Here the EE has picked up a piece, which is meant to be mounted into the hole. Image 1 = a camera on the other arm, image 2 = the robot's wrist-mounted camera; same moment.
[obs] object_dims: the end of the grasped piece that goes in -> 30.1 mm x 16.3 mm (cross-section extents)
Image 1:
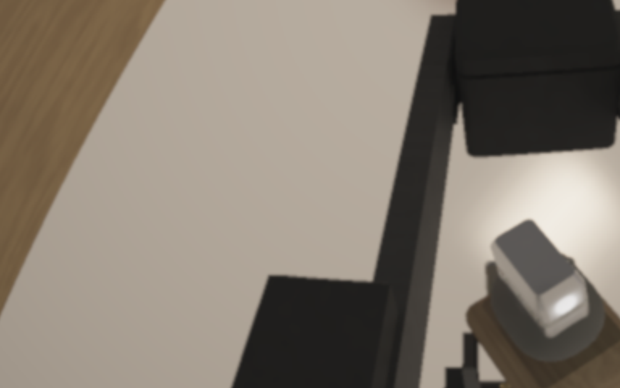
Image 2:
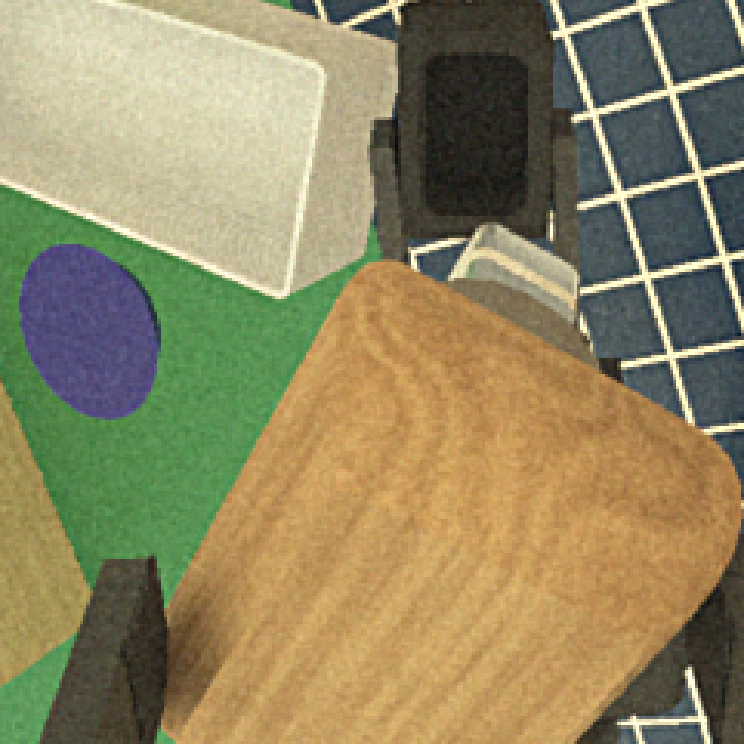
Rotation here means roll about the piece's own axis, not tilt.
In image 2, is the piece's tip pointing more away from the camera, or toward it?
away
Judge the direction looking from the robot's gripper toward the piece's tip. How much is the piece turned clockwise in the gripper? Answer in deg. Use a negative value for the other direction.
30
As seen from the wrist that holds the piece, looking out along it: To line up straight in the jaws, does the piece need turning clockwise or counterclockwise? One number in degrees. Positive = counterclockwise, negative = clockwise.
30
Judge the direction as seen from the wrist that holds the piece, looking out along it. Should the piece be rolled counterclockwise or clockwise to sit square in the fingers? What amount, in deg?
30° counterclockwise
